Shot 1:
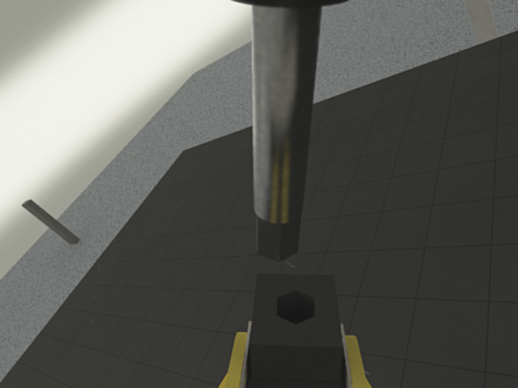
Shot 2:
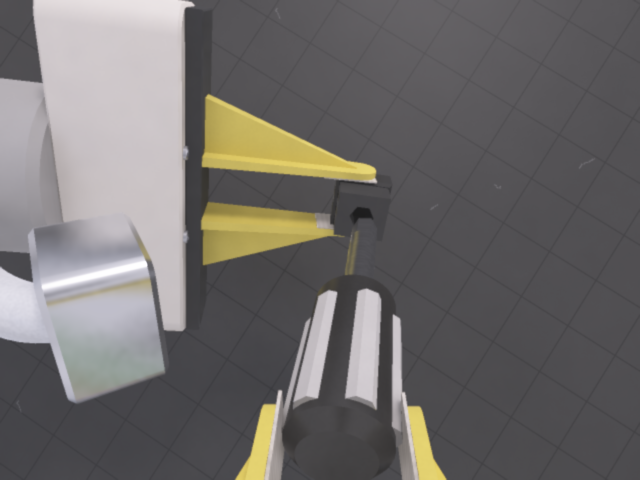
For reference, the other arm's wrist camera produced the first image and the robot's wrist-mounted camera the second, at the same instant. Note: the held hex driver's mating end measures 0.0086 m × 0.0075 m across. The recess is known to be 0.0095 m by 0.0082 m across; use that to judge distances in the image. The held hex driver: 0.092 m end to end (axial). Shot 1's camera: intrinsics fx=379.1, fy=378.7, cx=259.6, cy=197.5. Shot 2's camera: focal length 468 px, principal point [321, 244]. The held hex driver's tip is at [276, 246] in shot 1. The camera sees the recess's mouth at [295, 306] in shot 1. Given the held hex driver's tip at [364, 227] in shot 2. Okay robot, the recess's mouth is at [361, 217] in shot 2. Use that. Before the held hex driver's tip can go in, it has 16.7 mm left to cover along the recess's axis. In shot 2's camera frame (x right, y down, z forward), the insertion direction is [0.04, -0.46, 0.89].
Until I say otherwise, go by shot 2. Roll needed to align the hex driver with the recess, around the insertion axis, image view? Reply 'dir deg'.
cw 9
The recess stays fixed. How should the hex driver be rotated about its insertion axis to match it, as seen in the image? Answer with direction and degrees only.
clockwise 9 degrees
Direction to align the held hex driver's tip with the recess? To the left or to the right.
left
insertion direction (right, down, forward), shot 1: [0.05, 0.84, 0.54]
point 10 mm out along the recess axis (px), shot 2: [362, 228]
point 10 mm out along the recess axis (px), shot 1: [295, 272]
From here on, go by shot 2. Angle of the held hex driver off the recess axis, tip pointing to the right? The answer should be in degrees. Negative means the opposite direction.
+6
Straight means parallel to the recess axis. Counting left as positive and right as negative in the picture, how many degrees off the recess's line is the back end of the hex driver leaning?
6°
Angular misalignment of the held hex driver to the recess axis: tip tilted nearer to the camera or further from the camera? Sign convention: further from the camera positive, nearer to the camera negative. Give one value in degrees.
-2
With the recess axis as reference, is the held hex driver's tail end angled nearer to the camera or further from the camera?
further
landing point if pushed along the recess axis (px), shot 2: [362, 208]
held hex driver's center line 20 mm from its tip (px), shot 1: [280, 158]
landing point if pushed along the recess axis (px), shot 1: [278, 306]
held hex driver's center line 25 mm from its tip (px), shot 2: [360, 265]
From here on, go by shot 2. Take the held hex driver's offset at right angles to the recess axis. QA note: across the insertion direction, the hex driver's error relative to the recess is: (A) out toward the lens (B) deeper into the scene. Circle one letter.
A
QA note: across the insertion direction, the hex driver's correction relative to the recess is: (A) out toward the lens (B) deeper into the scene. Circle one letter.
B
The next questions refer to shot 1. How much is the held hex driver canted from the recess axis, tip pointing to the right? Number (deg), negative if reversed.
-3
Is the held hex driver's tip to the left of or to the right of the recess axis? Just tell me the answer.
left
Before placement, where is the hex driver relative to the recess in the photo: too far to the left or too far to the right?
It's too far to the left.
